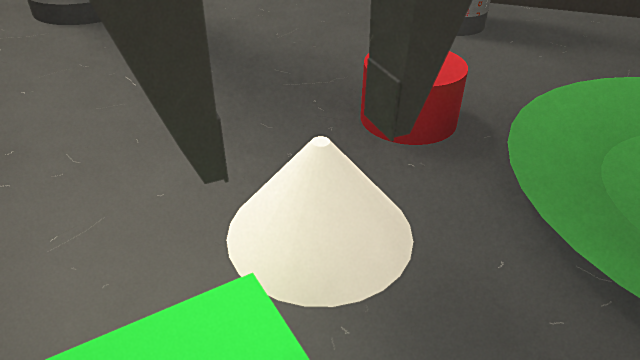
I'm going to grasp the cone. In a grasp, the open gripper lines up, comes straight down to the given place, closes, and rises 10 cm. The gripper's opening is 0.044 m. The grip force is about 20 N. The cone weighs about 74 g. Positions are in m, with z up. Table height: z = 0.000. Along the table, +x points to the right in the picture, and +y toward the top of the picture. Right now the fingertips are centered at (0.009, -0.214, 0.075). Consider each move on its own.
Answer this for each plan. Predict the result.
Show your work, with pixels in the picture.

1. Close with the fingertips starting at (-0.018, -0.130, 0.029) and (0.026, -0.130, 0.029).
Open fingertips: (250, 126) and (347, 127)
Their height above the table: 0.029 m
Way in: clear.
Between the pads: nothing. They close 0.014 m to the side of it.
Answer: The fingers miss it, and close on air.

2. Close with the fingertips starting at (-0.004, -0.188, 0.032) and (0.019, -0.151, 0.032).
Open fingertips: (269, 206) and (332, 149)
Their height above the table: 0.032 m
Way in: clear.
The fingers overlap it by 0.015 m from their tips.
They meet a corner or a slope.
That's too steep for friction to hold.
Answer: It slips out of the fingers as they lift.
